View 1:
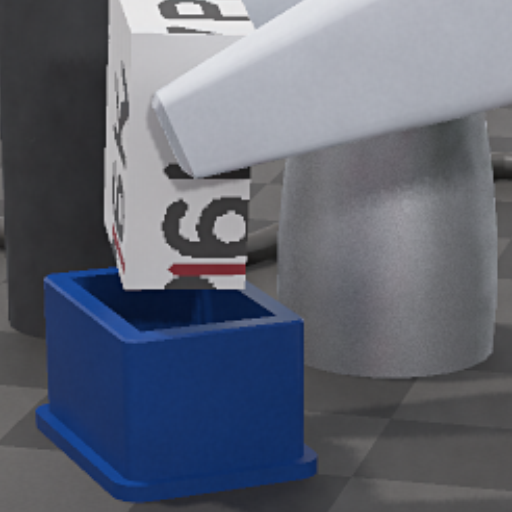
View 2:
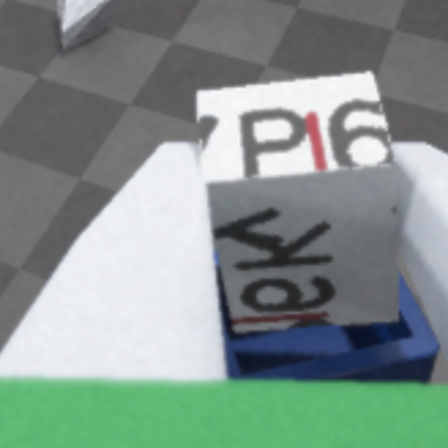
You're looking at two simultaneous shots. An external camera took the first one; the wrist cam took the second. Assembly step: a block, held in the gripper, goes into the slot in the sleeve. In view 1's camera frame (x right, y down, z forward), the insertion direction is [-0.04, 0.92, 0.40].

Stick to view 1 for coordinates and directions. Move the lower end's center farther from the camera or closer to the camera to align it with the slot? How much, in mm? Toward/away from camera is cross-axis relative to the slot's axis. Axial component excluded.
0 mm

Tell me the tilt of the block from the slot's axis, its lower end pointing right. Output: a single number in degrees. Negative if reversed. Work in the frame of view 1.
-3

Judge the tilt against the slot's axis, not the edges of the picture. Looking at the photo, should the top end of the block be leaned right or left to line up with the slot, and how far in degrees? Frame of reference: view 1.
Left, 3°

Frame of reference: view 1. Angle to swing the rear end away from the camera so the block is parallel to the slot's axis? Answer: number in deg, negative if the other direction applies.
8

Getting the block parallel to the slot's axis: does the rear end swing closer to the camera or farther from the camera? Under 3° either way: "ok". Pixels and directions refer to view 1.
farther

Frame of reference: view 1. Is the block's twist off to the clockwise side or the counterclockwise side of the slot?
clockwise

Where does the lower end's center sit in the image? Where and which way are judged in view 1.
[172, 253]

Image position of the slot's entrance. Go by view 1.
[171, 296]

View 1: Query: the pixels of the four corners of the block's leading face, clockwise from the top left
[103, 219], [218, 219], [244, 289], [123, 290]

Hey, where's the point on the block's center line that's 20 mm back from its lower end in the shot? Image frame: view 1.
[177, 125]

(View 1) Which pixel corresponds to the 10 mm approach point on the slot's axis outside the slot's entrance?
[170, 230]

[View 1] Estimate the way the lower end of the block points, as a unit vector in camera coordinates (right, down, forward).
[-0.10, 0.85, 0.51]

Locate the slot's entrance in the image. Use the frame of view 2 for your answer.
[305, 300]

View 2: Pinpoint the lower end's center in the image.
[308, 279]

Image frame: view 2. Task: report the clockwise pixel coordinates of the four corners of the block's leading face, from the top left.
[228, 242], [377, 229], [398, 321], [234, 332]

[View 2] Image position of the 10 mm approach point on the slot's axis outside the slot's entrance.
[309, 264]

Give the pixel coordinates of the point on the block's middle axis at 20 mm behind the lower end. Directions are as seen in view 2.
[299, 204]

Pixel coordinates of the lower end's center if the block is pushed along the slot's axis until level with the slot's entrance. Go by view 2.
[305, 302]

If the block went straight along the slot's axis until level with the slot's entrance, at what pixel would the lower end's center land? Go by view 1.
[173, 296]

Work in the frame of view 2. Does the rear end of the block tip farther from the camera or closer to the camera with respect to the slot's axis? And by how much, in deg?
4° closer

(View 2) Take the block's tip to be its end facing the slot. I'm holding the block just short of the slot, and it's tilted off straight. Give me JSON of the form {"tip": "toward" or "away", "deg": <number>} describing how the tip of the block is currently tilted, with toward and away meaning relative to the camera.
{"tip": "away", "deg": 4}
